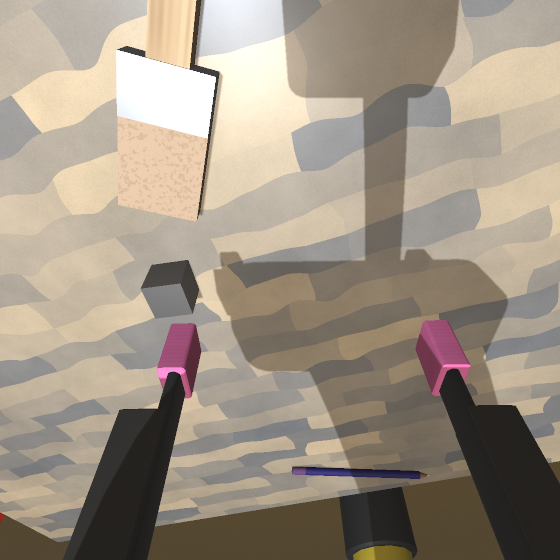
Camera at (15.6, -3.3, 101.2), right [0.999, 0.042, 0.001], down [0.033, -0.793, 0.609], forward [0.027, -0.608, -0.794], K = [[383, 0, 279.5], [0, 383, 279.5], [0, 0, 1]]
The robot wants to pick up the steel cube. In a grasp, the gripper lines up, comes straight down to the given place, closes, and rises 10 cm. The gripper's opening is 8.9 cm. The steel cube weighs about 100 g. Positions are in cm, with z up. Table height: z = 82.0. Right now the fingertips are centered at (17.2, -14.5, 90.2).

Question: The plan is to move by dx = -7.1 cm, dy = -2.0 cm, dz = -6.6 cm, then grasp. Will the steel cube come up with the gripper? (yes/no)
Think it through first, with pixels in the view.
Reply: Open fingertips: (96, 275) and (252, 272)
Their height above the table: 1.7 cm
Way in: clear.
The fingers overlap it by 0.7 cm from their tips.
Width at the pads: 2.3 cm
Once gripped, the pads press on it head-on.
Weight: about 100 g
Center of mass: (171, 289), 1.1 cm horizontally from the middle of where it's gripped
The pads can hold that.
Answer: yes
